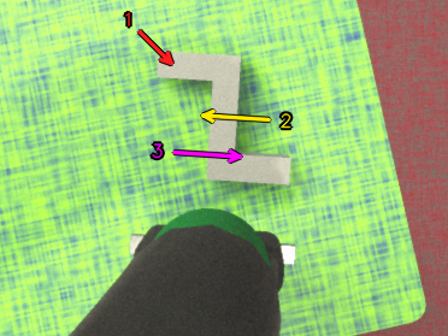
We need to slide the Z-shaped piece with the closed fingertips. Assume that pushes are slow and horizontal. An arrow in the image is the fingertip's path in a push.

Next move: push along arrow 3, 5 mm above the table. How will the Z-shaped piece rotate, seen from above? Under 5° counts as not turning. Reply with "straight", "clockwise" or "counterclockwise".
counterclockwise
